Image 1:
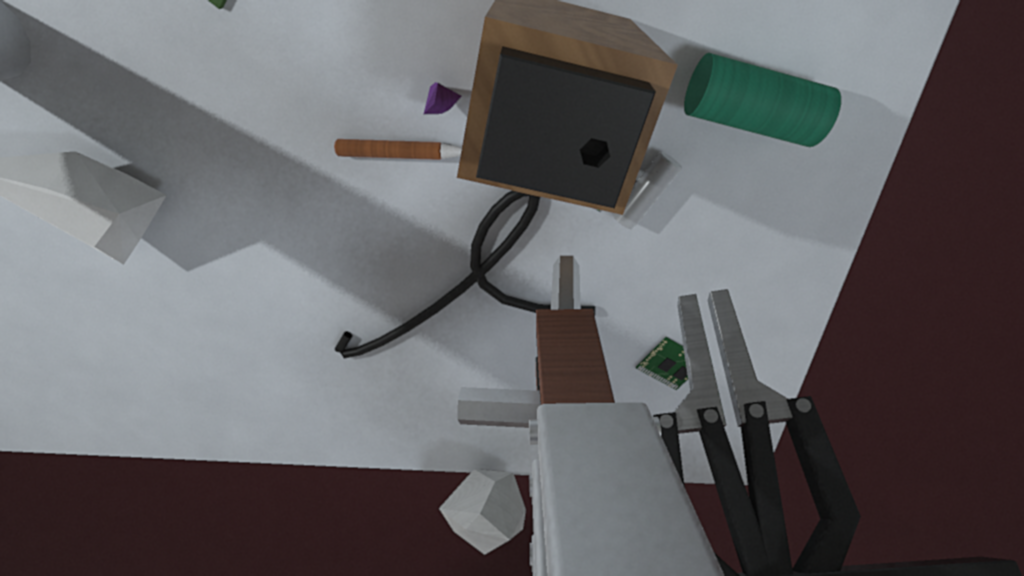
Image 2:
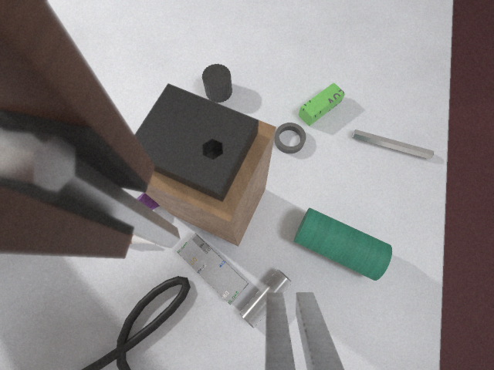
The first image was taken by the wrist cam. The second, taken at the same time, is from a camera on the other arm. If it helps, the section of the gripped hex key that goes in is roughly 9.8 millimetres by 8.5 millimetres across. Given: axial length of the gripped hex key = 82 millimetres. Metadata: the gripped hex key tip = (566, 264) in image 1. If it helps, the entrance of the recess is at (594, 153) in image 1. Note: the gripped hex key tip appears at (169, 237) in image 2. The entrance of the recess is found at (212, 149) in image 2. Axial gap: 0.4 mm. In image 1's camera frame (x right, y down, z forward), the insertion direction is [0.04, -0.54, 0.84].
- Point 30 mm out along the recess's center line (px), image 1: (603, 188)
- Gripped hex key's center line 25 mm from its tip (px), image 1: (565, 300)
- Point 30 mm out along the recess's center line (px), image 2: (202, 113)
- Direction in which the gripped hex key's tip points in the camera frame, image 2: [0.05, 0.34, 0.94]
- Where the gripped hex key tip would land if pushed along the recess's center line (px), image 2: (169, 237)
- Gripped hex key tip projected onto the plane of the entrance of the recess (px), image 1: (566, 264)
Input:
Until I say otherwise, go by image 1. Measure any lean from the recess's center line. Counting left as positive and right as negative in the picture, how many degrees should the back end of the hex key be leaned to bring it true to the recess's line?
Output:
-3°
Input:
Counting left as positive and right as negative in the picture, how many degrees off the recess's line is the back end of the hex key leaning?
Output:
3°
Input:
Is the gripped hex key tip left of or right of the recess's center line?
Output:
Left
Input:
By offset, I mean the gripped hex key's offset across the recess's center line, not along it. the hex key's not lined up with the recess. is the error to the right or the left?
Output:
to the left
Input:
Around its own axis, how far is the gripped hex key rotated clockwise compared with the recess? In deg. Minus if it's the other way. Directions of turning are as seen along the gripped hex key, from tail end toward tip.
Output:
-14
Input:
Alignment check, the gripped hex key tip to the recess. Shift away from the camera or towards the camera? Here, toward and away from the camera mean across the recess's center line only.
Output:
Towards
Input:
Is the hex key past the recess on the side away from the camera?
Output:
Yes
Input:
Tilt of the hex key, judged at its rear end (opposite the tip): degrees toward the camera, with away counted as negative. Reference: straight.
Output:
2°
